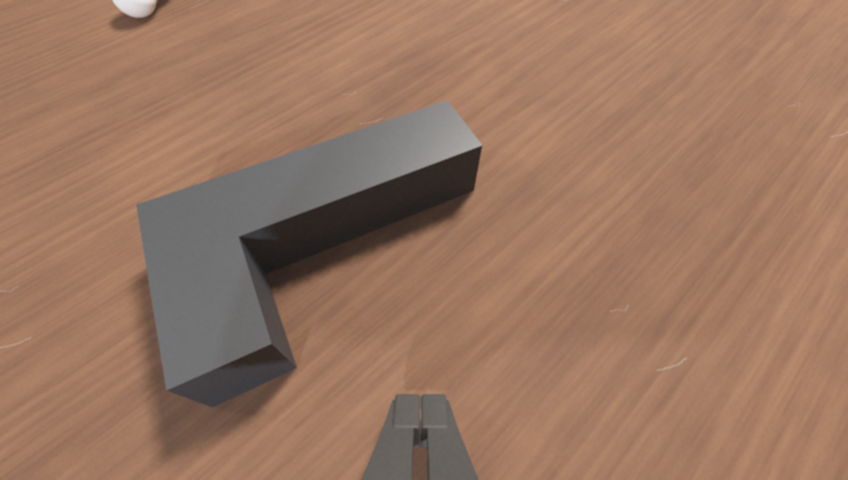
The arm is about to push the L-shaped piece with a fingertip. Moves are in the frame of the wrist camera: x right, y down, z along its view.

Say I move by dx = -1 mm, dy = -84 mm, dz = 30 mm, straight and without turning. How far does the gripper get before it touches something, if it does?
About 75 mm

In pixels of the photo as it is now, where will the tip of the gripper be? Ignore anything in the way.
(417, 160)

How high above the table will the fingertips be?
25 mm

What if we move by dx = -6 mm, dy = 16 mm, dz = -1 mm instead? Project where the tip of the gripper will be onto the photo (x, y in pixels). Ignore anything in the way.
(401, 455)

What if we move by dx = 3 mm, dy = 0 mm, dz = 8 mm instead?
(429, 393)
